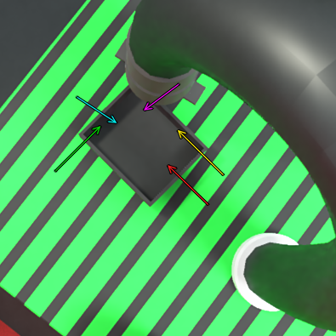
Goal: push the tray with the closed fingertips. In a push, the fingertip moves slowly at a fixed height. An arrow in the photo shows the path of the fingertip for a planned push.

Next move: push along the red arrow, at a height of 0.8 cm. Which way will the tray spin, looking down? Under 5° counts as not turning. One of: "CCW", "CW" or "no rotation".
no rotation
